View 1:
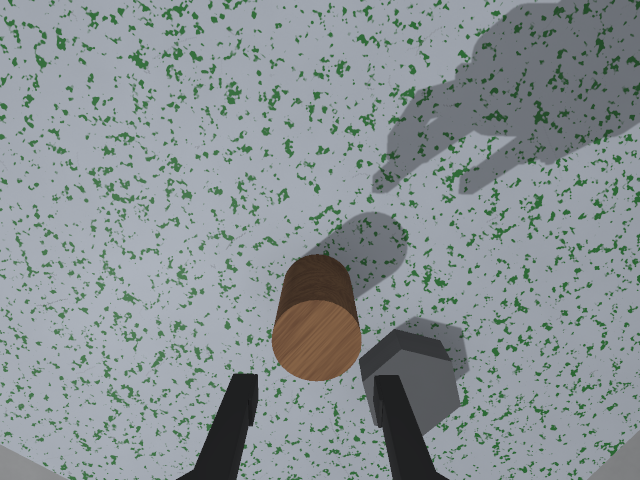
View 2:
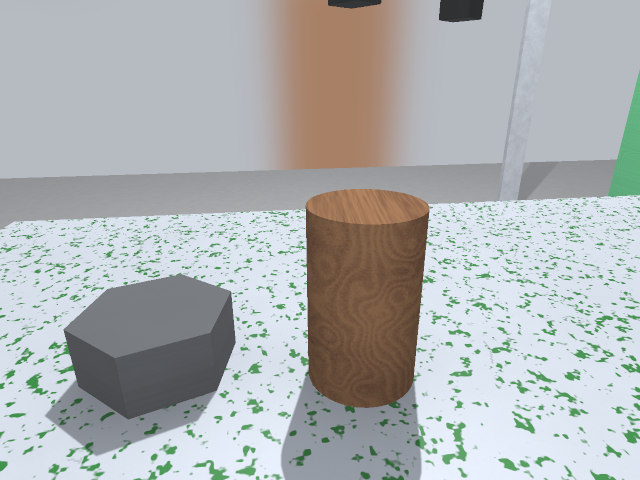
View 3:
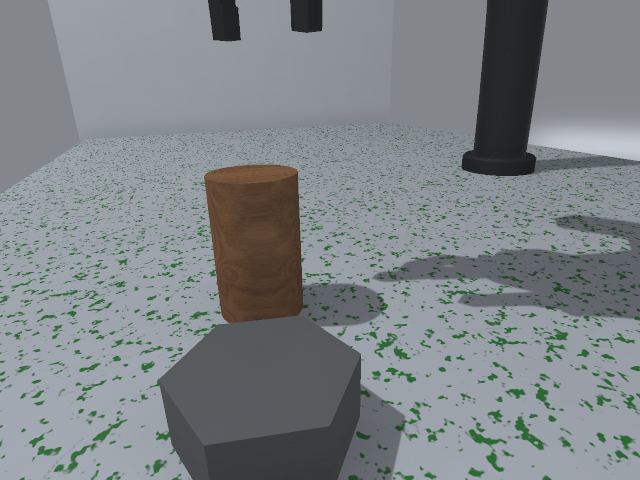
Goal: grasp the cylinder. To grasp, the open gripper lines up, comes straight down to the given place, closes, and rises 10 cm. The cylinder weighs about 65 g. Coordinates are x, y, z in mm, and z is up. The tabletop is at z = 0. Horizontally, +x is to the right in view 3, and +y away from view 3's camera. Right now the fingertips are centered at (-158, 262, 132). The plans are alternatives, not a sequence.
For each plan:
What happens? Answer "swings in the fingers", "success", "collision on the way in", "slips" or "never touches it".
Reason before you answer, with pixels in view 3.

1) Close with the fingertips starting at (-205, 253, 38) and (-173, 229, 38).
Open fingertips: (183, 239) and (237, 257)
Their height above the table: 38 mm
Way in: a finger hits the cylinder at (230, 183).
Answer: collision on the way in

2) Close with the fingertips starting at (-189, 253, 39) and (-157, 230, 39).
Open fingertips: (213, 236) and (271, 253)
Their height above the table: 39 mm
Way in: a finger hits the cylinder at (269, 181).
Answer: collision on the way in
